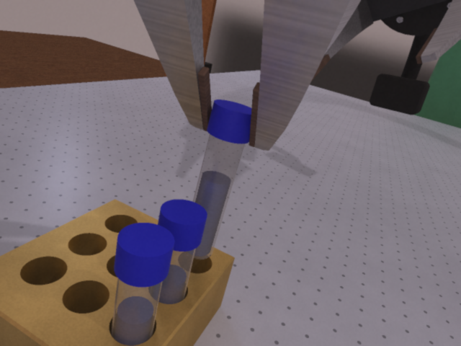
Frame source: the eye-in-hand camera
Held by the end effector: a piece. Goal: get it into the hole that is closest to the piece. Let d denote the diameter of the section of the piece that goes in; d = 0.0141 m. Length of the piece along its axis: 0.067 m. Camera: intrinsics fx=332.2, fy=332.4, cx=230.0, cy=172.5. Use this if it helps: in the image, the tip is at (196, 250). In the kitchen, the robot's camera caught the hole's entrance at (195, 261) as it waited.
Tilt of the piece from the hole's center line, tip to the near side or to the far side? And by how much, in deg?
1 deg to the near side

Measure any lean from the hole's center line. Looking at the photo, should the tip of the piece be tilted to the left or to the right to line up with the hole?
To the right.

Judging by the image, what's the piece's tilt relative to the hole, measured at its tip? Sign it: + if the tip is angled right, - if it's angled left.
-2°

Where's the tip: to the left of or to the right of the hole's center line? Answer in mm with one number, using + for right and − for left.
-0.4

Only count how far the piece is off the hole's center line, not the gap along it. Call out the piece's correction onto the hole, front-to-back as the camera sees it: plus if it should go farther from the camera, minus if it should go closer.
+1.5 mm

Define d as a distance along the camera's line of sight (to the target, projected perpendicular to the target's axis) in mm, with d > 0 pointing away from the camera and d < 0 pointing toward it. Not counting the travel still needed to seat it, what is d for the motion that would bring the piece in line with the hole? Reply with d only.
1.5
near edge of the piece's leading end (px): (194, 259)
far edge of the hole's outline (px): (197, 250)
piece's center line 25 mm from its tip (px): (209, 202)
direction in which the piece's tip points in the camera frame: [-0.26, 0.89, 0.38]
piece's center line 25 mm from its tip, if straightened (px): (207, 202)
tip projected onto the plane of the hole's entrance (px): (193, 263)
